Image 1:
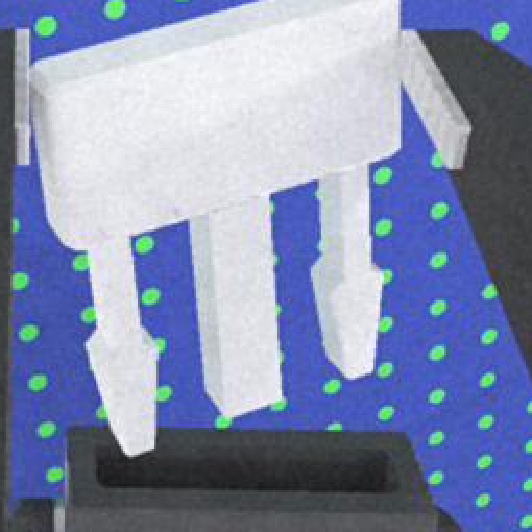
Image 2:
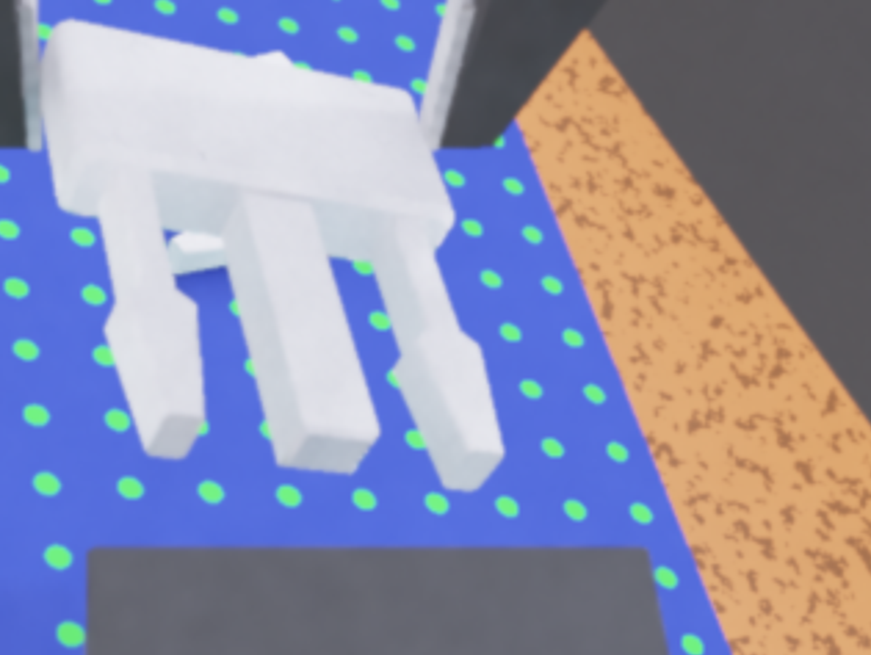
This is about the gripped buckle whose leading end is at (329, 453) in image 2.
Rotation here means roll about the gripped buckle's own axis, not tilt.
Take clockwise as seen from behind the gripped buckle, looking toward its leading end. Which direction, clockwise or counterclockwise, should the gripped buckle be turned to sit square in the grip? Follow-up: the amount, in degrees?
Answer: clockwise, 19°

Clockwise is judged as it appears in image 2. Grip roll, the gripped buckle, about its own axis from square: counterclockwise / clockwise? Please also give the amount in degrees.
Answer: clockwise, 19°

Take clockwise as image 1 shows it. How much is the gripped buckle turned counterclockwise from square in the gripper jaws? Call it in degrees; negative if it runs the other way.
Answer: +19

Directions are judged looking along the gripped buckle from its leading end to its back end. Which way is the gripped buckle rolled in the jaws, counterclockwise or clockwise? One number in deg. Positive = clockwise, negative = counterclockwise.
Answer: +19
